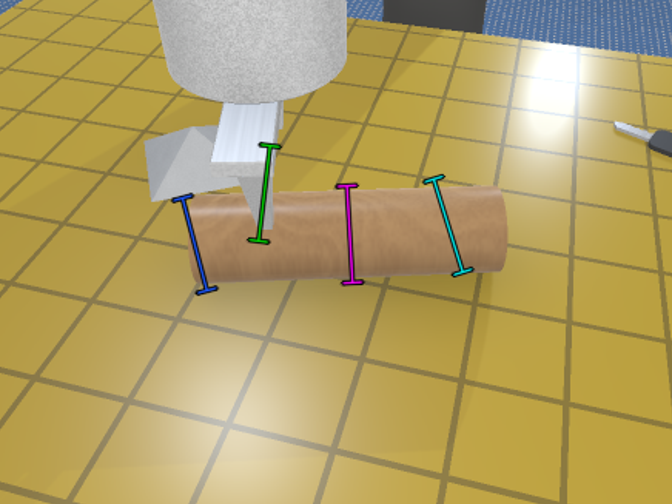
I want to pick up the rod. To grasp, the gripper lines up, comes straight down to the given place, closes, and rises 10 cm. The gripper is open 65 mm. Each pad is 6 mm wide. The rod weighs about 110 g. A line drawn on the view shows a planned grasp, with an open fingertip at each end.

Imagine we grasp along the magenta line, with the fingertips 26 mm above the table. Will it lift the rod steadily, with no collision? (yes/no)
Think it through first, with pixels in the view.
Open fingertips: (347, 185) and (352, 282)
Way in: clear.
The fingers overlap it by 16 mm from their tips.
Width at the pads: 39 mm
Once gripped, the pads press on it about 15° from head-on.
Weight: about 110 g
Center of mass: (349, 233), 2 mm horizontally from the middle of where it's gripped
The pads can hold that.
Answer: yes
